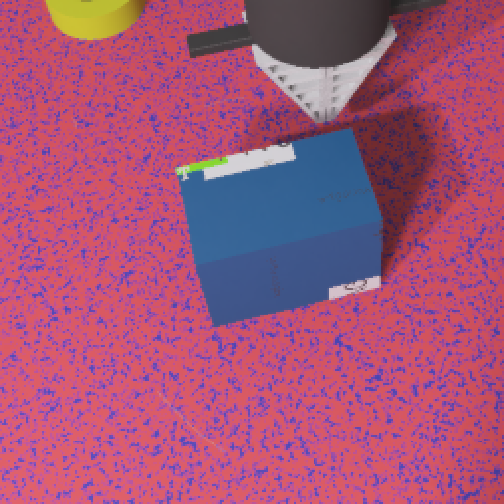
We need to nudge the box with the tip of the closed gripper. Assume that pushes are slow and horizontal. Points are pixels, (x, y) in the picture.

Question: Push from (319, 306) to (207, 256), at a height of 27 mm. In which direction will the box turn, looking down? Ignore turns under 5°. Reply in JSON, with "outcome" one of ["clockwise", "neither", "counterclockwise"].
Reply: {"outcome": "clockwise"}
